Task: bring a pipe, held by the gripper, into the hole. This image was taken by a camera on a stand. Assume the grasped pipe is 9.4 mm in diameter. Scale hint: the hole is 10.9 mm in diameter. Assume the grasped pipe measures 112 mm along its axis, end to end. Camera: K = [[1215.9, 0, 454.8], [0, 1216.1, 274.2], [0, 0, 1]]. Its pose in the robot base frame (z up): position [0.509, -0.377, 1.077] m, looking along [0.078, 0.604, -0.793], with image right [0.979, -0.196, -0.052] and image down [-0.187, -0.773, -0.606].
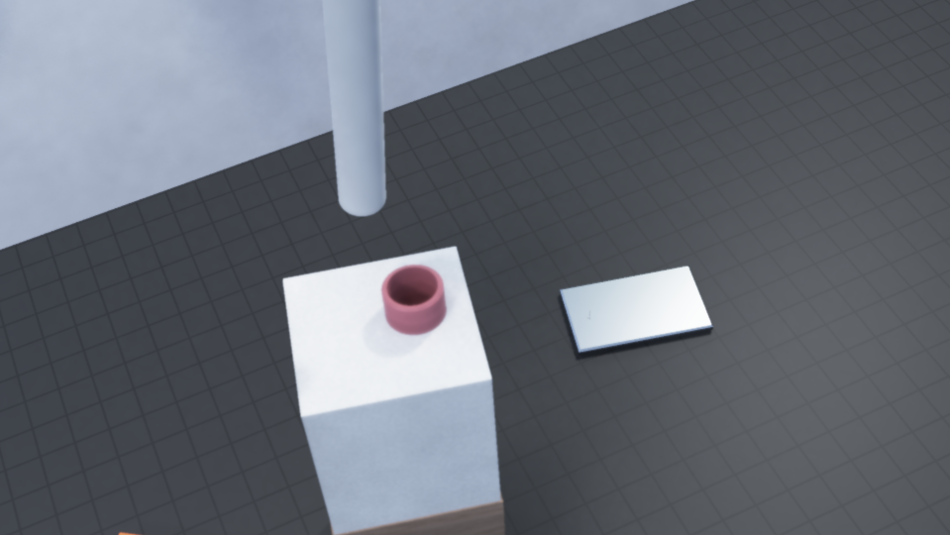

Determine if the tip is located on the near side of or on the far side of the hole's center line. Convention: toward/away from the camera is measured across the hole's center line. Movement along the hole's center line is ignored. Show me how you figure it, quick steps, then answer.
Tip at (362, 197), hole at (412, 286)
Gap along the axis ≈ 21.6 mm
Pushed straight in, it lands at (374, 269)
Its miss has a component of 22.6 px to the far side
Scale that way ≈ 3.5 px/mm
Offset = 22.6 / 3.5 = 6.5 mm
=> far side
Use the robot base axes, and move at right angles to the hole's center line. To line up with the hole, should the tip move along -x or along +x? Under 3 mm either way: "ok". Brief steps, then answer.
Move right ≈ 7.3 mm, along [1.00, -0.04, 0.00]
Move to the far side ≈ -6.5 mm, along [0.04, 1.00, -0.08]
x: 7.3 × 1.0 + -6.5 × 0.04 = 7.0 mm
=> +x
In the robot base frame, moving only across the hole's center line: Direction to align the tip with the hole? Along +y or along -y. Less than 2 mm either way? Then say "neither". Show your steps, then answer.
Move right ≈ 7.3 mm, along [1.00, -0.04, 0.00]
Move to the far side ≈ -6.5 mm, along [0.04, 1.00, -0.08]
y: 7.3 × -0.04 + -6.5 × 1.0 = -6.8 mm
=> -y
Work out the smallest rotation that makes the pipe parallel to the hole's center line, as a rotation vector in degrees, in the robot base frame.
[-8, -4, 0]
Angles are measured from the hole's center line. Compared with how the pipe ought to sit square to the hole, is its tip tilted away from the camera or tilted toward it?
Away from the camera
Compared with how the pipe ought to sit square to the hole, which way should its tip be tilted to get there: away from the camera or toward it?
Toward it
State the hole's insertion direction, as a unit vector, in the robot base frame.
[0.00, -0.08, -1.00]
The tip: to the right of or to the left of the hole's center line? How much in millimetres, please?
left, 7.3 mm
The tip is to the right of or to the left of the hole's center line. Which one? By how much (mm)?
left, 7.3 mm
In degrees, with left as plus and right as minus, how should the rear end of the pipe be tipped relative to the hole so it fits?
+4°
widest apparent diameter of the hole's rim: 52 px
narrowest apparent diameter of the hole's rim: 38 px
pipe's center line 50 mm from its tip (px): (351, 11)
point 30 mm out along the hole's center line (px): (397, 183)
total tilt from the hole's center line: 9 degrees
